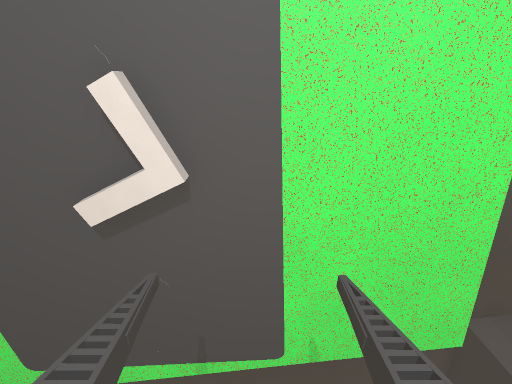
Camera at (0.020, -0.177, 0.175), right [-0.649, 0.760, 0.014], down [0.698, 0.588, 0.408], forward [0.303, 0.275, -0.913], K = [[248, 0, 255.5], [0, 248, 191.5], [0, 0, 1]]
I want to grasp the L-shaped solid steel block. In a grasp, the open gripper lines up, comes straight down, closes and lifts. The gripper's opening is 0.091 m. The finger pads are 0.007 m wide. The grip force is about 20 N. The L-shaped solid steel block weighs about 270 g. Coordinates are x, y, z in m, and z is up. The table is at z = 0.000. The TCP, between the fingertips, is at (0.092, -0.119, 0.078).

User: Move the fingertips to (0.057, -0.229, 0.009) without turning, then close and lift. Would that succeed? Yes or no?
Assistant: No

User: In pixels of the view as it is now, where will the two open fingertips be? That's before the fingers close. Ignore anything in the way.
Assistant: (69, 67) and (222, 72)

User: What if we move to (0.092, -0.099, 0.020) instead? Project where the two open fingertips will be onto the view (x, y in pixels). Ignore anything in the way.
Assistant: (208, 235) and (331, 237)

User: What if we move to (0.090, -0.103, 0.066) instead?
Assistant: (191, 275) and (351, 276)

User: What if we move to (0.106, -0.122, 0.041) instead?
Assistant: (162, 247) and (301, 249)
